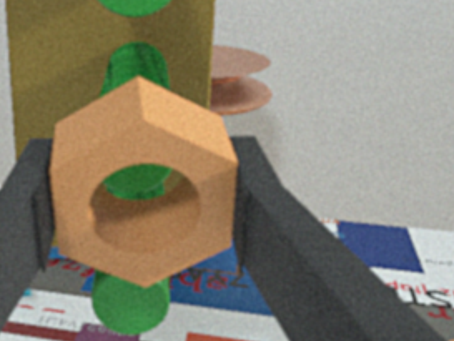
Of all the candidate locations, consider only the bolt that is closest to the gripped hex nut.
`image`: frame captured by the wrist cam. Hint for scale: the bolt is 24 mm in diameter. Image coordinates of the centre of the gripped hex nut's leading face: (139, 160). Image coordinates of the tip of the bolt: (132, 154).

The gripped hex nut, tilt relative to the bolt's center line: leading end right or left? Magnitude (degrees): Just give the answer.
left, 4°

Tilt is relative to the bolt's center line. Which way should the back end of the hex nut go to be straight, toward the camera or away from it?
Toward the camera, by 9°.

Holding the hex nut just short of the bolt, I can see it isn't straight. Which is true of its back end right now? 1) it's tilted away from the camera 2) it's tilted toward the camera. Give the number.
1

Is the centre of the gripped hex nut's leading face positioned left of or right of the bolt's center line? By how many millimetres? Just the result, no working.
right, 1.9 mm

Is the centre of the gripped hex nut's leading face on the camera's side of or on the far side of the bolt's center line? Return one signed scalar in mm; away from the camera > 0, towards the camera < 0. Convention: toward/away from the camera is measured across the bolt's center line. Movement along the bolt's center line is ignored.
-4.2

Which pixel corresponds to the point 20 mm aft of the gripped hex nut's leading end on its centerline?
(144, 209)

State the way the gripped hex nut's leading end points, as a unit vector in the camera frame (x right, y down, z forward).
[-0.04, -0.52, 0.85]

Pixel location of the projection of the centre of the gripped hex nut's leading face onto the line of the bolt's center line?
(130, 175)

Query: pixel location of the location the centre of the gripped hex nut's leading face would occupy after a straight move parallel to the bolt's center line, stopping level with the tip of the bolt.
(139, 140)
